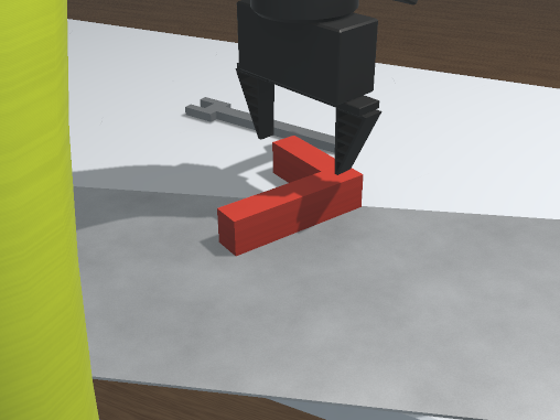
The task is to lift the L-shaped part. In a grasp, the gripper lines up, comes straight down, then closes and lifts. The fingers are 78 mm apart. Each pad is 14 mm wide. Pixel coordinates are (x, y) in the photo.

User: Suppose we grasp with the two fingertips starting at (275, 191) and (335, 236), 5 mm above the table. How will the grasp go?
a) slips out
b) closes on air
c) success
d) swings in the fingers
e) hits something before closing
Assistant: c
